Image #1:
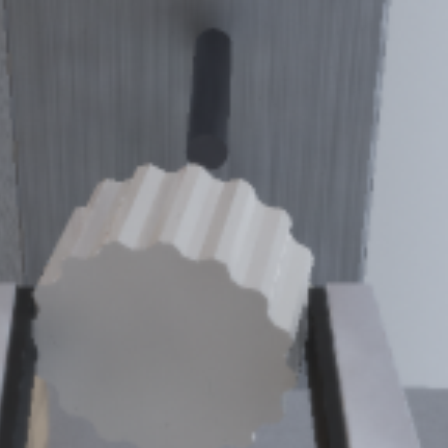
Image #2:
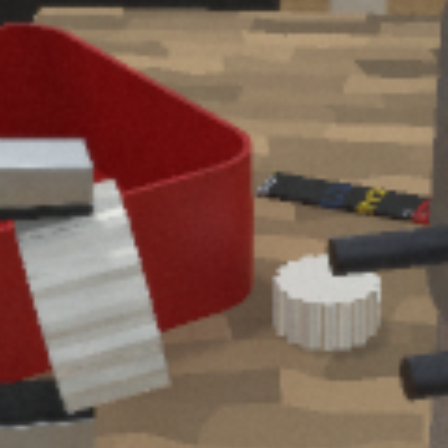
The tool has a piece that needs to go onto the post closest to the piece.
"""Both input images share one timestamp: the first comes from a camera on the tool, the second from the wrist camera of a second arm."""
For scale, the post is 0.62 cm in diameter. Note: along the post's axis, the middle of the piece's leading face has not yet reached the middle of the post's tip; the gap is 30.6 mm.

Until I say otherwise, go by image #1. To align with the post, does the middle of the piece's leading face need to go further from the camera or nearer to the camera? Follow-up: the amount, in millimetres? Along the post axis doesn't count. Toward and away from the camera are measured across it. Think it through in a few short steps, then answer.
Image #1: leading end at [188, 273], post at [206, 152]
Image #2: leading end at [141, 283], post at [332, 257]
Let g be the gap along the axis, d the offset away from image #1's camera, and s the offset to the right in image #1
s ≈ -1.5 mm
In image #1 it looks 15.5 mm out along the axis: 0.54 g + 0.84 d + 0.01 s = 15.5
In image #2 it looks 30.1 mm out along the axis: 0.97 g - 0.22 d - 0.13 s = 30.1
Solving: g = 30.6 mm, d = -1.2 mm
=> 1.2 mm further
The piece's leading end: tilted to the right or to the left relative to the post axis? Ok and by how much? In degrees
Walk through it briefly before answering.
Leading end at [188, 273]
10 mm back along its center line: [170, 322]
If it were straight, that would be at [184, 323]
The difference has a component of 13.7 px to the left
At about 8.15 px/mm, that's 13.7 / 8.15 = 1.7 mm
Its rear end leans asin(1.7 / 10) = 10° that way, so its leading end points to the right
=> 10° right
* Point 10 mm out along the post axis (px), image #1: [204, 191]
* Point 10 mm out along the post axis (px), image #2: [271, 264]
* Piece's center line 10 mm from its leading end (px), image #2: [79, 299]
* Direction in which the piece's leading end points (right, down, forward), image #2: [0.96, -0.26, 0.10]
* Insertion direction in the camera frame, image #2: [0.97, -0.13, 0.20]
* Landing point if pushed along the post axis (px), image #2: [329, 261]
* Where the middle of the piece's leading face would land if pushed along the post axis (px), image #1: [197, 144]
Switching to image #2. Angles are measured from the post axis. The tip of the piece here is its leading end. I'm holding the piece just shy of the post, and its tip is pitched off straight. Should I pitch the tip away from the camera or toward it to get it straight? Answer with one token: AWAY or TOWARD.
AWAY
